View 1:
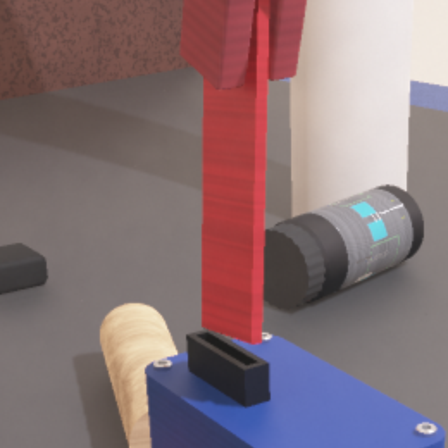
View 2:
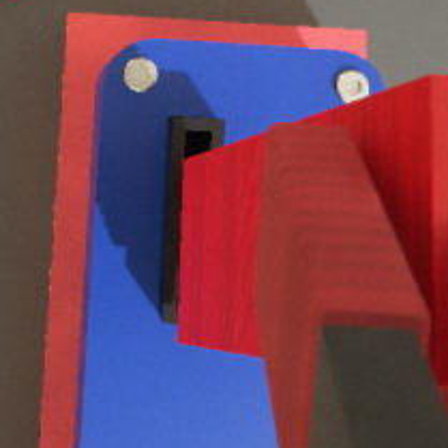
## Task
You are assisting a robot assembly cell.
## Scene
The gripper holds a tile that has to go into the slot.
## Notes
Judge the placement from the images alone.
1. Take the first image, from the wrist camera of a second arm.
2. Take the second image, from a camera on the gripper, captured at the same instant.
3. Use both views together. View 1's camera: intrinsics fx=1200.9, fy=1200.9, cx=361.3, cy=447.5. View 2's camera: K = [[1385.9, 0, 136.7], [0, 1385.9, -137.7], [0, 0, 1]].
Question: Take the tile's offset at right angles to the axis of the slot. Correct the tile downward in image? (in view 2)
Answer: No

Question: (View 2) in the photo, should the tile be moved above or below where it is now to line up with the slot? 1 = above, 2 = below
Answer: 1

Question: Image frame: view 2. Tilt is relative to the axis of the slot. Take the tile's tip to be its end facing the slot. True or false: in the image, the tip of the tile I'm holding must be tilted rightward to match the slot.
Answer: True

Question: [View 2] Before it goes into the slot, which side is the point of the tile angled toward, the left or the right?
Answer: It's angled toward the left.

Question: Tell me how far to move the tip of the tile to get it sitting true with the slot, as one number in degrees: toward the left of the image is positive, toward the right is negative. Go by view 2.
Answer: -9°

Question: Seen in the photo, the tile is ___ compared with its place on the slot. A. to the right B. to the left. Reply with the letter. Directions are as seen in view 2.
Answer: B

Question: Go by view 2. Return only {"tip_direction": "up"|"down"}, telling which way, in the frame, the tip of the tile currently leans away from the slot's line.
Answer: {"tip_direction": "down"}
